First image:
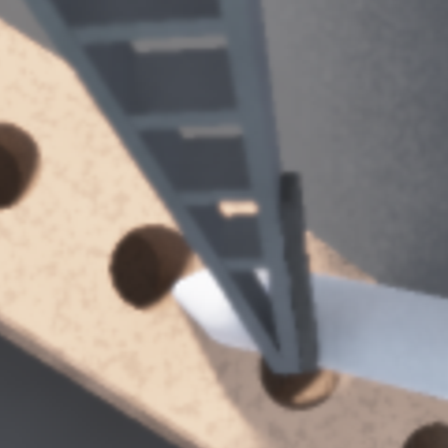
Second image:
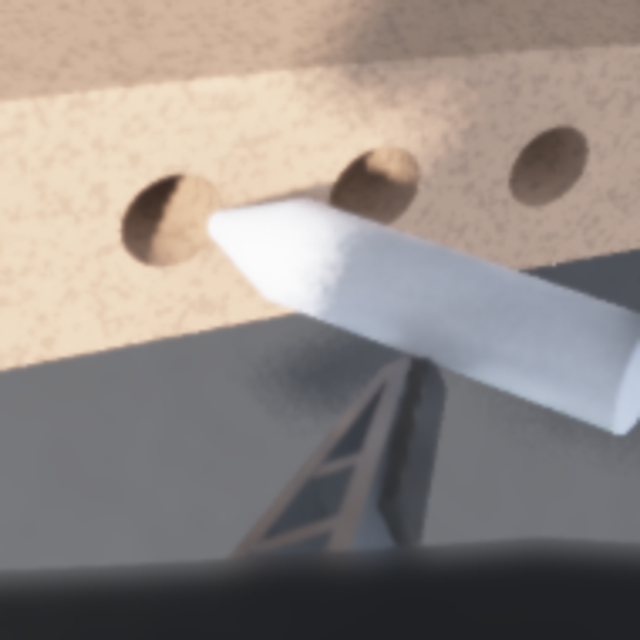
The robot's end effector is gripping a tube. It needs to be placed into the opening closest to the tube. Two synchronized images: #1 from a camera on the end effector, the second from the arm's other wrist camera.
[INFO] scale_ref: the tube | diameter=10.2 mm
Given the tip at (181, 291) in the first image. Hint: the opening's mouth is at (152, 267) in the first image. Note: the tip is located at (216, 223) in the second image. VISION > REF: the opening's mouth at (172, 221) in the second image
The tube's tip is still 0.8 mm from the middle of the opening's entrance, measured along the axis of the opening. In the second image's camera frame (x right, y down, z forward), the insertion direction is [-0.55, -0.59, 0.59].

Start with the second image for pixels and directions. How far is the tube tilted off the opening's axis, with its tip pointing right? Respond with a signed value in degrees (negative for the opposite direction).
-28

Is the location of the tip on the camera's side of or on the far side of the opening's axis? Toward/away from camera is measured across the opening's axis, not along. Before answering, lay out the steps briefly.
The second image: tip at (216, 223), opening at (172, 221)
The first image: tip at (181, 291), opening at (152, 267)
Let g be the gap along the axis, d the offset away from the second image's camera, and s the offset to the right in the second image
s ≈ 3.5 mm
In the second image it looks 2.6 mm out along the axis: 0.64 g + 0.77 d - 0.02 s = 2.6
In the first image it looks 3.2 mm across the axis (down is positive): 0.99 d + 0.1 s = 3.2
Solving: g = 0.7 mm, d = 2.9 mm
Answer: far side
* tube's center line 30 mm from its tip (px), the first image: (367, 330)
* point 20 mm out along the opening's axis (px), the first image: (193, 264)
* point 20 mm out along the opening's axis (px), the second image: (253, 344)
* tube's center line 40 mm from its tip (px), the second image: (582, 356)
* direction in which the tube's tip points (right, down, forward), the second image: [-0.89, -0.32, 0.33]
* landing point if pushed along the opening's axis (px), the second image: (214, 219)
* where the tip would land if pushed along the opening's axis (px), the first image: (180, 291)

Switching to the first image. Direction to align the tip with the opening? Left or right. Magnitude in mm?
left, 3.4 mm

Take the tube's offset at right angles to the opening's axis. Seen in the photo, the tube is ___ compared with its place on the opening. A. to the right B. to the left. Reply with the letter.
A
